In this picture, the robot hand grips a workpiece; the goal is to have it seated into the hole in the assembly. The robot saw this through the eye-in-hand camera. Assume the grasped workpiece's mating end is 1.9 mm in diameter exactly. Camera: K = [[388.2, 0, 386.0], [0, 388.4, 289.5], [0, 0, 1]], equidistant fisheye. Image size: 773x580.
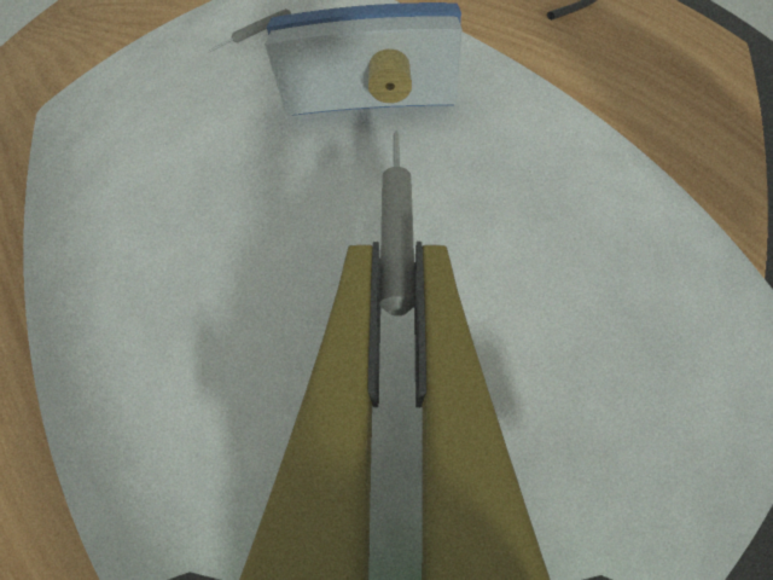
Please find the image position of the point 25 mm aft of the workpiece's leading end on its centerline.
(396, 185)

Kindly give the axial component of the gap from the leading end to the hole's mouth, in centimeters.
1.93

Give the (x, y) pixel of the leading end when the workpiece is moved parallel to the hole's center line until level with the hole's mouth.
(394, 96)

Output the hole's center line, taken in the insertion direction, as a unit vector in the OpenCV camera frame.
[-0.01, -0.90, 0.44]

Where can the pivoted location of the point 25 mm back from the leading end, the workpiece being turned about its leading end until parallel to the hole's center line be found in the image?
(398, 187)

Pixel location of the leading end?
(396, 130)

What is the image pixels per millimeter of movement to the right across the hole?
2.9

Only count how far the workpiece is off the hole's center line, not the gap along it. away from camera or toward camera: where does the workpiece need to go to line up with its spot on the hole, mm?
toward camera, 4.5 mm

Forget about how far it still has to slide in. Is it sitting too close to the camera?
No

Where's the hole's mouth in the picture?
(390, 86)

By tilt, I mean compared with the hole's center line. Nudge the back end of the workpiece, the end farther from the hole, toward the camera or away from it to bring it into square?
Away from it

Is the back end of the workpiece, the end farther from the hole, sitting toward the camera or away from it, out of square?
Toward the camera

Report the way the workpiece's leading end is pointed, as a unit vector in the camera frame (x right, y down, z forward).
[0.01, -0.89, 0.46]
